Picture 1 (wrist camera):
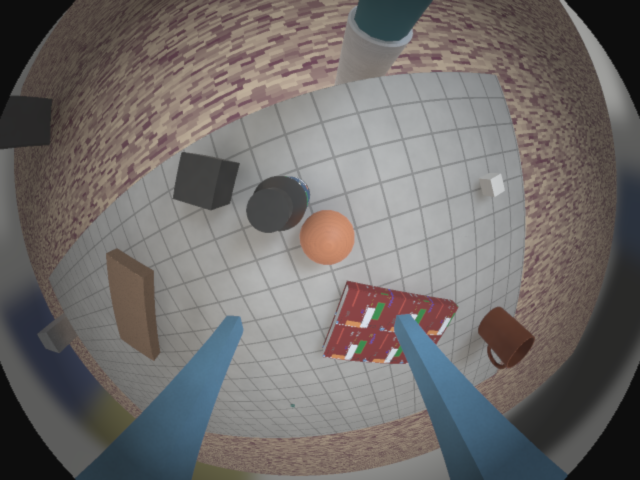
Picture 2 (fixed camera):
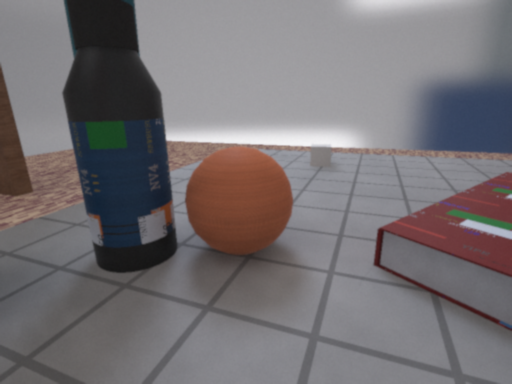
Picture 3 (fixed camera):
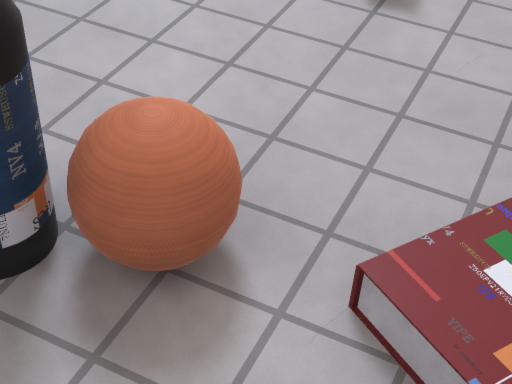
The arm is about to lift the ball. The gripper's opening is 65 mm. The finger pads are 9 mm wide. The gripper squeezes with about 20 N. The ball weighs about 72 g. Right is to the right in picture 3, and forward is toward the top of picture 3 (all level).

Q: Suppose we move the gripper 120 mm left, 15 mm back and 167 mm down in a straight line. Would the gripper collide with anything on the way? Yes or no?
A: Yes
